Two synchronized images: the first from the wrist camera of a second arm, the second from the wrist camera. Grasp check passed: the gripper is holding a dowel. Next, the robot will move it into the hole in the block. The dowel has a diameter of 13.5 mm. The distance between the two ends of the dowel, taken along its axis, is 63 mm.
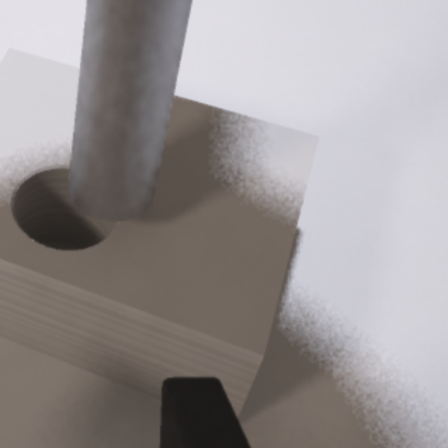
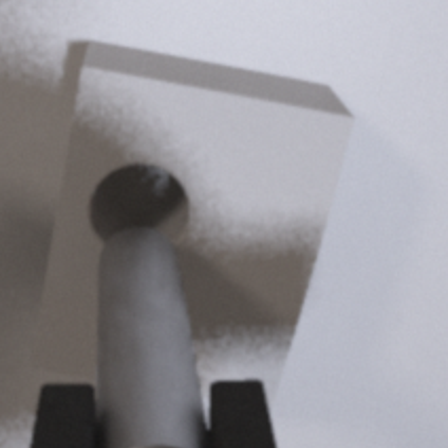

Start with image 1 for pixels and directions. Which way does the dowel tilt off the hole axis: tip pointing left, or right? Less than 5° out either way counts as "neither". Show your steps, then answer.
Tip at (110, 194)
30 mm back along its center line: (131, 47)
If it were straight, that would be at (132, 52)
The difference has a component of 1.7 px left
At about 7.47 px/mm, that's 1.7 / 7.47 = 0.2 mm
Its tail end leans asin(0.2 / 30) = 0° that way
So: neither
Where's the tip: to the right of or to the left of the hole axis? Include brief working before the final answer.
Tip at (110, 194), hole at (65, 206)
Gap along the axis ≈ 5.2 mm
Pushed straight in, it lands at (106, 214)
Its miss has a component of 42.0 px right
Scale that way ≈ 6.2 px/mm
Offset = 42.0 / 6.2 = 6.8 mm
So: right
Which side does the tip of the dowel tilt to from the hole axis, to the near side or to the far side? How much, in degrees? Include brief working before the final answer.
If it were straight, the dowel would be seen about 40° from end-on
It's seen about 42° from end-on
Its tail end leans 42 - 40 = 2° to the far side, so its tip points to the near side
So: 2° to the near side
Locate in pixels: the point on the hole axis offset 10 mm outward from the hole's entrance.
(69, 165)
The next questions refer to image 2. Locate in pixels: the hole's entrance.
(139, 212)
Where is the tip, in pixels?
(138, 260)
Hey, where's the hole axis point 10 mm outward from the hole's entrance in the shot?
(139, 235)
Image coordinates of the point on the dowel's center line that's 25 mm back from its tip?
(143, 332)
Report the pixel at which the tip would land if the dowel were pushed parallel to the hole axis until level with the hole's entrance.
(138, 248)
